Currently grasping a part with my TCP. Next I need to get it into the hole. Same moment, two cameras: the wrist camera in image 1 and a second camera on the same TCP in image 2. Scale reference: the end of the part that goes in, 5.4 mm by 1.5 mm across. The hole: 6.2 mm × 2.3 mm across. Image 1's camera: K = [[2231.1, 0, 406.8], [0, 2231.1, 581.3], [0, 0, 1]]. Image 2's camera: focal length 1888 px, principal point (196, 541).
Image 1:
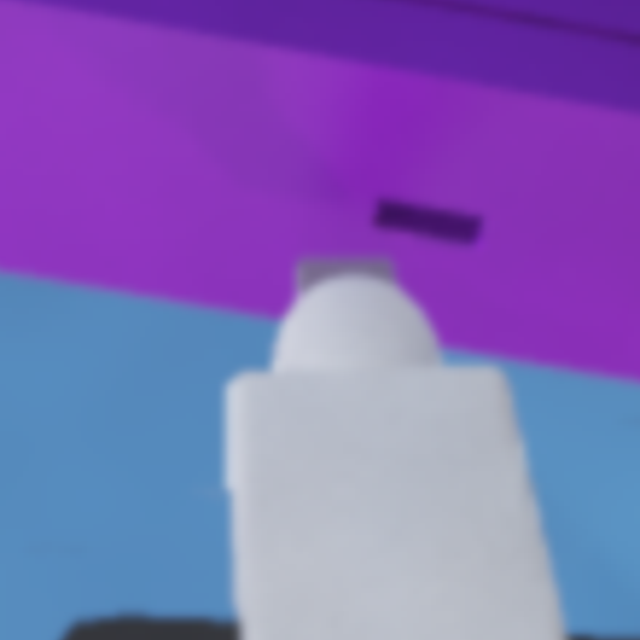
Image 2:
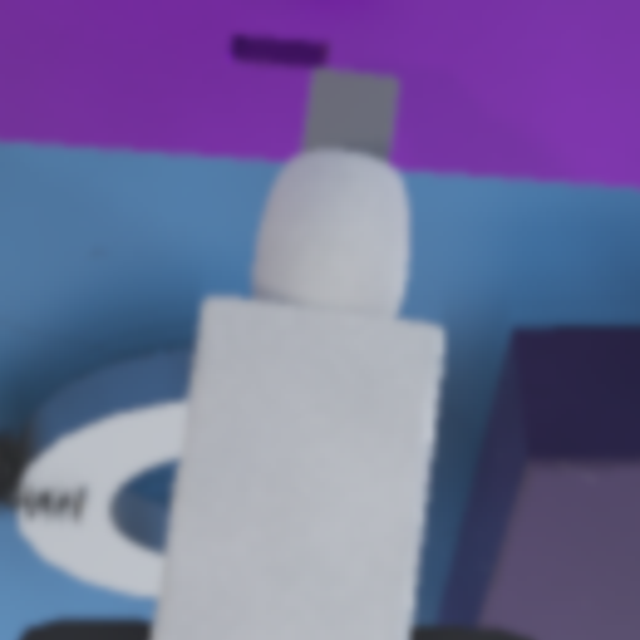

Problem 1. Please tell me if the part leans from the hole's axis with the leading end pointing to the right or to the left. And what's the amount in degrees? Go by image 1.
left, 8°
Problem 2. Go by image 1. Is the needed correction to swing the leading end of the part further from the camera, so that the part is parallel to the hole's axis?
no
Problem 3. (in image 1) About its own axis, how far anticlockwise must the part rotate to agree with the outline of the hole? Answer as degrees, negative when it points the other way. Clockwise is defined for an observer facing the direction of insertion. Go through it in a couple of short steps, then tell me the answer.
Across its leading end, its midline runs from (297, 270) to (390, 268)
Matched to the hole, that would run from (297, 265) to (389, 273)
So it's rolled about 7° anticlockwise
So: -7
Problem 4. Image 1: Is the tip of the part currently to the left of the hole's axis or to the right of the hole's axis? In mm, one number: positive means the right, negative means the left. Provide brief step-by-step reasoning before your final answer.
Leading end at (343, 269), hole at (428, 224)
Gap along the axis ≈ 3.3 mm
Pushed straight in, it lands at (349, 231)
Its miss has a component of 77.8 px to the left
Scale that way ≈ 16.92 px/mm
Offset = 77.8 / 16.92 = 4.6 mm
So: -4.6
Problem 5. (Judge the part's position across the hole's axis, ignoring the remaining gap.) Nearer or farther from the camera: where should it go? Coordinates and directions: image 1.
nearer
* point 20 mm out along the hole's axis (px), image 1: (400, 476)
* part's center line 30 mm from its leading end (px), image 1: (387, 588)
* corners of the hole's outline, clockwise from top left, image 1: (379, 200), (483, 219), (476, 247), (373, 229)
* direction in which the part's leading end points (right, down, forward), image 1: [-0.09, -0.62, 0.78]
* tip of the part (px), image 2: (355, 78)
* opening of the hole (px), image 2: (278, 52)
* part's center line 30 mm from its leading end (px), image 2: (294, 530)
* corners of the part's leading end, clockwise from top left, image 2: (313, 67), (399, 78), (397, 90), (312, 79)
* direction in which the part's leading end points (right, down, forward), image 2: [0.14, -0.95, 0.26]
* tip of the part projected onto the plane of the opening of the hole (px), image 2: (352, 39)
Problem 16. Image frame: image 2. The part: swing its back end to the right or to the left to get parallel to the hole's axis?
right
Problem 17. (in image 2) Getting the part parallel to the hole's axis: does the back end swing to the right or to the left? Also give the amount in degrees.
right, 11°
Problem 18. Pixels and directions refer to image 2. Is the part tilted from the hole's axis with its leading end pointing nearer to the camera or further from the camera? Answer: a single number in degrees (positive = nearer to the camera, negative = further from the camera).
12
